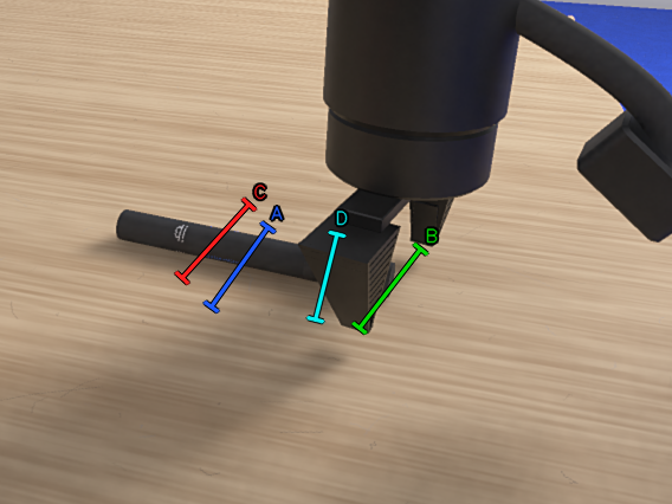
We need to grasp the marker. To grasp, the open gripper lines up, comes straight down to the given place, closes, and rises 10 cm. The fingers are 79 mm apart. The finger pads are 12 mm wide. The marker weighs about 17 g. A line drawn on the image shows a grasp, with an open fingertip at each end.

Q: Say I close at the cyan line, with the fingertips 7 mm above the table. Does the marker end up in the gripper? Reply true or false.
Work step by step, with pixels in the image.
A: Open fingertips: (315, 319) and (337, 234)
Way in: clear.
The fingers overlap it by 10 mm from their tips.
Width at the pads: 17 mm
Once gripped, the pads press on it head-on.
Weight: about 17 g
Center of mass: (250, 250), 40 mm horizontally from the middle of where it's gripped
The pads can hold that.
Answer: true
